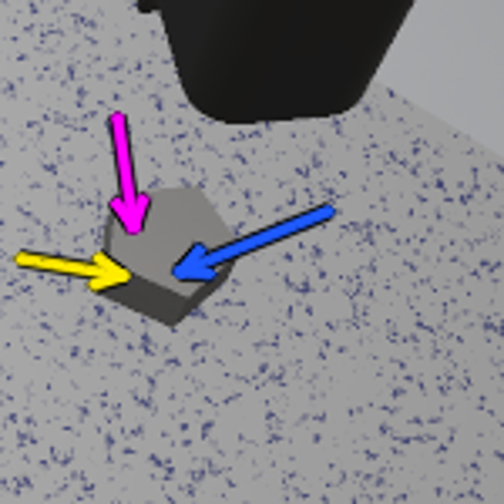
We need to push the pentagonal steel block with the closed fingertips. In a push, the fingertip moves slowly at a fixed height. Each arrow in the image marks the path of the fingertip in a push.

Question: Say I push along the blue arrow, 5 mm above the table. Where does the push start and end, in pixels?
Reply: From (328, 211) to (180, 272)

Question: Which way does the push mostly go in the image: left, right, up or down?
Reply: left

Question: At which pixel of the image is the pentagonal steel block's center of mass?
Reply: (163, 253)

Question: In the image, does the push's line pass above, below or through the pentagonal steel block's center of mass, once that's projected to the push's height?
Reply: Below it

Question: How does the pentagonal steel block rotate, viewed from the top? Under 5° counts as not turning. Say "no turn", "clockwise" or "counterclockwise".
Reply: clockwise
